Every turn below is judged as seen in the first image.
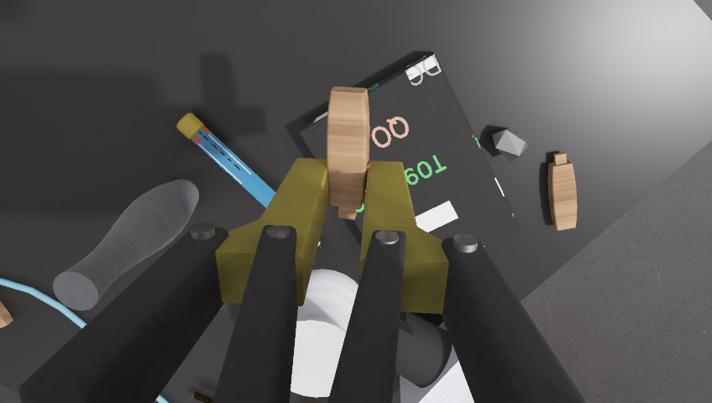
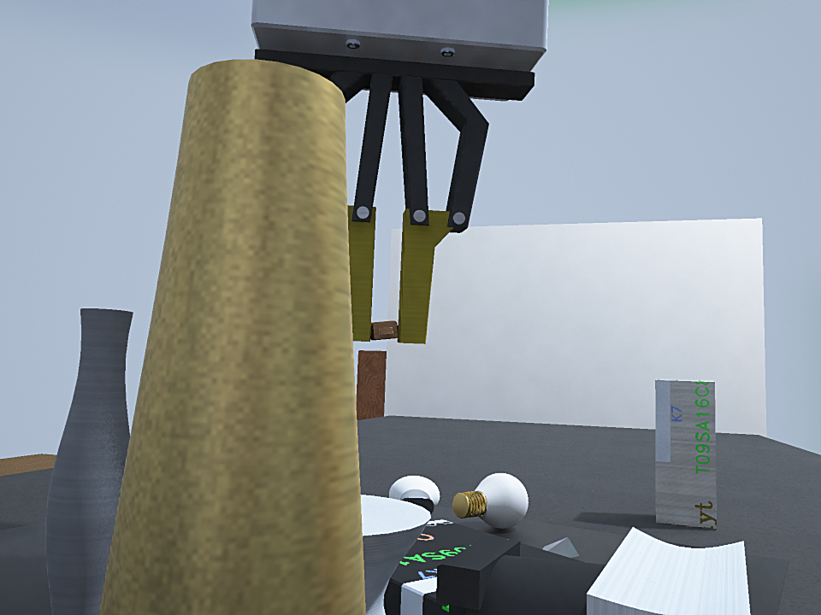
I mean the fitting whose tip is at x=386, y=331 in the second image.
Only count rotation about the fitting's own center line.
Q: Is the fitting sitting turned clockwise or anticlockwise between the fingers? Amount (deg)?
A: Clockwise, 7°
